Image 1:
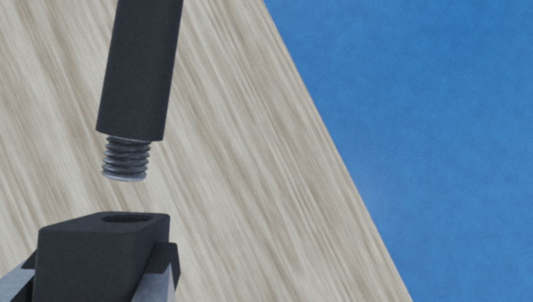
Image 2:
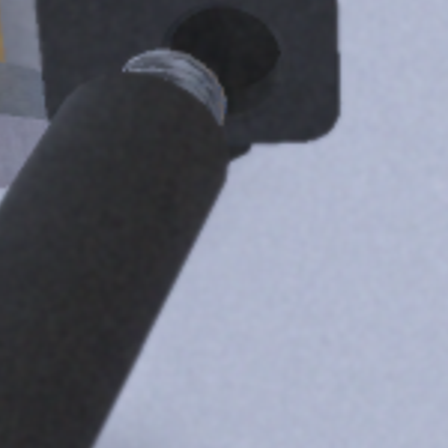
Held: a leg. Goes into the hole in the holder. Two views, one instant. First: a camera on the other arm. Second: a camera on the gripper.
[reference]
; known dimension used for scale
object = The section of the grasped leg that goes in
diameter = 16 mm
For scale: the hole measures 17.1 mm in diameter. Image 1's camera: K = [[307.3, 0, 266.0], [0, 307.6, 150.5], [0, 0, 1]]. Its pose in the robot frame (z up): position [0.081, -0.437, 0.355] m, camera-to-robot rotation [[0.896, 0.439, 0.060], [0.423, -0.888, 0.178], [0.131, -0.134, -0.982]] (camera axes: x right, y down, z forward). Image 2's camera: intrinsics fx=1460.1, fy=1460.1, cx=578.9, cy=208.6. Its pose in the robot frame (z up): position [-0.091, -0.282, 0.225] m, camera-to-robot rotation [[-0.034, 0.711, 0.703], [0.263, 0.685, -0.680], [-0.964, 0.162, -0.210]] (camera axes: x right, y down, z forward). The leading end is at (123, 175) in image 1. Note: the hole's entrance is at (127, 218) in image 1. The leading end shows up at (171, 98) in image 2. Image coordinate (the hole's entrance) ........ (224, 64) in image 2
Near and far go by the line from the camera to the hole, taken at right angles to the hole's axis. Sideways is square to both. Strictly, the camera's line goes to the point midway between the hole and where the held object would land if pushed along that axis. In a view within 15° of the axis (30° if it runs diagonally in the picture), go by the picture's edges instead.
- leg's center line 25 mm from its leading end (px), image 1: (134, 109)
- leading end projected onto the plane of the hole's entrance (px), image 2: (180, 66)
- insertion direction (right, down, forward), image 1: [-0.04, 1.00, -0.06]

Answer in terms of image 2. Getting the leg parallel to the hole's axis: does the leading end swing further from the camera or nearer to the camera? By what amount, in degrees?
12° further

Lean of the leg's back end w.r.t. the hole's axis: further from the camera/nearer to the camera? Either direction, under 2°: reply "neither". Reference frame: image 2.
further
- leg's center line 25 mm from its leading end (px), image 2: (122, 185)

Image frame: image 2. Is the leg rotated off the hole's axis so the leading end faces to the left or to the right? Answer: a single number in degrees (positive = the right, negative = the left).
7

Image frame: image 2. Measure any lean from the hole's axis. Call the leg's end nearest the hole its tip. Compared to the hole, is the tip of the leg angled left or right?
Right.

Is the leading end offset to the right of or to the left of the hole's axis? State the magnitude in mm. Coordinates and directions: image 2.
6 mm left

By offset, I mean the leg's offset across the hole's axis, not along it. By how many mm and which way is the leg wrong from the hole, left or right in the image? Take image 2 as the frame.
6 mm left
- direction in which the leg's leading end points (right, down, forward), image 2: [0.01, -0.51, 0.86]
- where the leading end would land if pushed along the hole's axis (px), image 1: (120, 221)

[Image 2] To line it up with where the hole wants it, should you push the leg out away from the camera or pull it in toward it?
Pull in

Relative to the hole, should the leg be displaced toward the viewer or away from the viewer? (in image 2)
Toward the viewer
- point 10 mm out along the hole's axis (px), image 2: (221, 82)
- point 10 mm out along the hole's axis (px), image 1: (129, 192)

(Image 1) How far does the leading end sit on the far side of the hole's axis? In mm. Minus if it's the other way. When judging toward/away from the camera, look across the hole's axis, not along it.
-6

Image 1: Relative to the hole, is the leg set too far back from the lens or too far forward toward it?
Too far forward toward the lens, 6 mm.
